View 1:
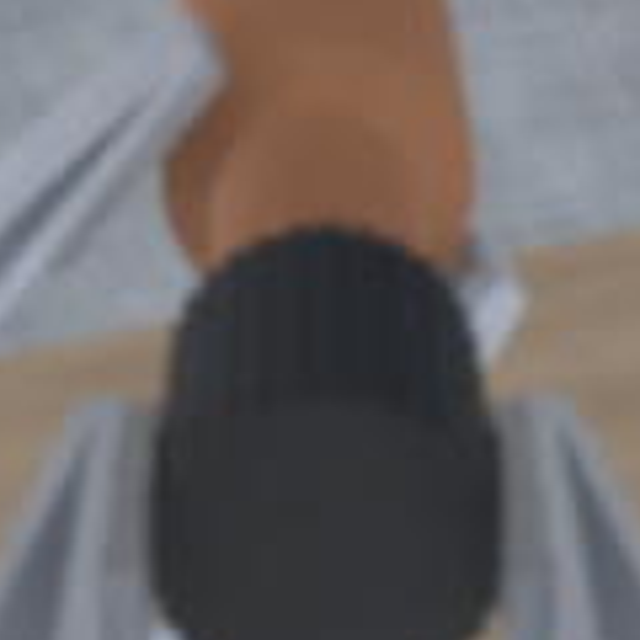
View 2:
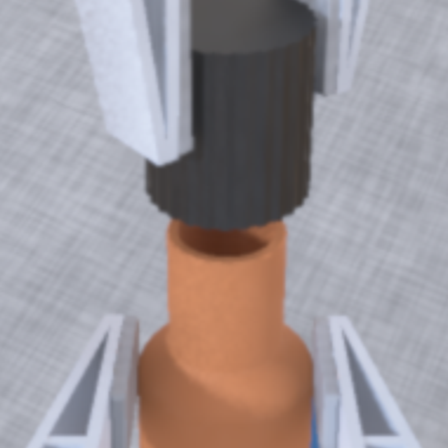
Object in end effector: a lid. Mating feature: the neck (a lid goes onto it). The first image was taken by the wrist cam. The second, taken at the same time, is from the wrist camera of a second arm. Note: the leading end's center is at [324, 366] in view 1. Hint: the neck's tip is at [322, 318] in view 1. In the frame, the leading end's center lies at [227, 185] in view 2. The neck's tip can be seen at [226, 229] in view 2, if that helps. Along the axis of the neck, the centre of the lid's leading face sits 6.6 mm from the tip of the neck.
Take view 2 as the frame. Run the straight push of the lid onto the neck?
Yes. It's lined up and straight, so slide it straight on.

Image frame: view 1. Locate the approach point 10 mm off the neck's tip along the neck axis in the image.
[323, 391]

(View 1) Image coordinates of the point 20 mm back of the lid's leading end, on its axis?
[326, 533]

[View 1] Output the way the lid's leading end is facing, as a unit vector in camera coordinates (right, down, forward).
[-0.01, -0.29, 0.96]

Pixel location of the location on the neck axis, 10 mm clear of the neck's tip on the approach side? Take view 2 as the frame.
[227, 161]

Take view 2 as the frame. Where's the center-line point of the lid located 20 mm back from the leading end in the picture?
[228, 39]

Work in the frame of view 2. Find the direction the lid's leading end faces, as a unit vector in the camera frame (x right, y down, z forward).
[-0.02, 0.89, 0.45]

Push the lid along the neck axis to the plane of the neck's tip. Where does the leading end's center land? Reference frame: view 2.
[227, 229]

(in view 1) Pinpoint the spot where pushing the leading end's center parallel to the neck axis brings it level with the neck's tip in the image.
[322, 319]
